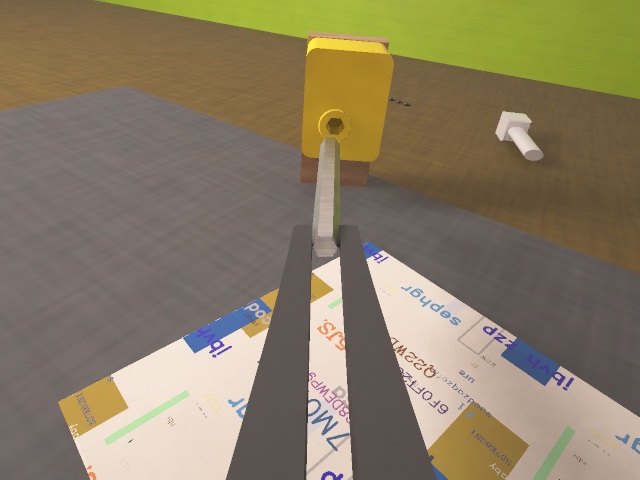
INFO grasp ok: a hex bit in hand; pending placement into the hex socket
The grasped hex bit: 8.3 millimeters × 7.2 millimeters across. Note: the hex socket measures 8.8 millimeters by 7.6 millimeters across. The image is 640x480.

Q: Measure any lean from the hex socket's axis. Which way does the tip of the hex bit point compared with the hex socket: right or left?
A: Right
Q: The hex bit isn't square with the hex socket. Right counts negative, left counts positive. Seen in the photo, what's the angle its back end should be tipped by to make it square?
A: -2°
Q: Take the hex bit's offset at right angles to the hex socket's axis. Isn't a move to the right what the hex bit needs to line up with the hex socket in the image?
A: Yes
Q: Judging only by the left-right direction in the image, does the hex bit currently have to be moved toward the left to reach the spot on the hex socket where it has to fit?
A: No
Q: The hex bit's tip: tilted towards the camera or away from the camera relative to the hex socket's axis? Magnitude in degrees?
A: 1 degree towards
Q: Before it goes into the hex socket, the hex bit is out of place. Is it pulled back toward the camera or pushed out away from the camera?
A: Pushed out
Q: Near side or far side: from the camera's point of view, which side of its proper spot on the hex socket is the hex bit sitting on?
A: Far side
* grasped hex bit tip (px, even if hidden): [330, 144]
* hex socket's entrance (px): [335, 126]
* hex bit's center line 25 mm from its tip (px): [328, 172]
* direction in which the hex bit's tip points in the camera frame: [0.04, -0.60, 0.80]
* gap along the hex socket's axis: 16.3 mm
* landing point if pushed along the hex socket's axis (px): [329, 130]
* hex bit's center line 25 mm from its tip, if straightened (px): [331, 171]
